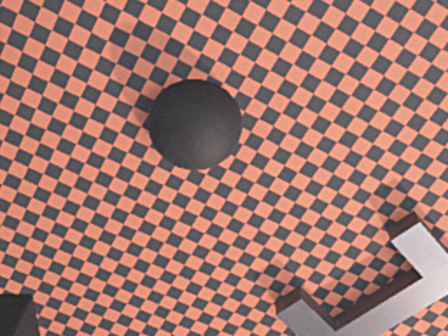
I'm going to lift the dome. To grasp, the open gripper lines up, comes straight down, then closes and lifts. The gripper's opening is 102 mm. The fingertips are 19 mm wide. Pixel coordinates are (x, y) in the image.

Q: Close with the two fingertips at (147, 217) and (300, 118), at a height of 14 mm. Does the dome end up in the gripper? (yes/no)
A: no
